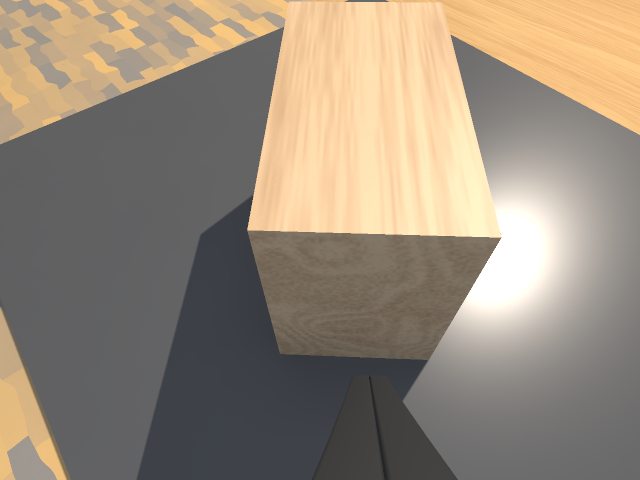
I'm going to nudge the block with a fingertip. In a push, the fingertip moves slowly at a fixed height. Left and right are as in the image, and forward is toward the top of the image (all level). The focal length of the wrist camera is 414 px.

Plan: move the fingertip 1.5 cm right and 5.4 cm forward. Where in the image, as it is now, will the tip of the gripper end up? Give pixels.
(404, 221)

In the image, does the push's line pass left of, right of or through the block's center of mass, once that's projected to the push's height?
Right of it

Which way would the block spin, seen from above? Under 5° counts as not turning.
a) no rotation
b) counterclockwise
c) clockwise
b
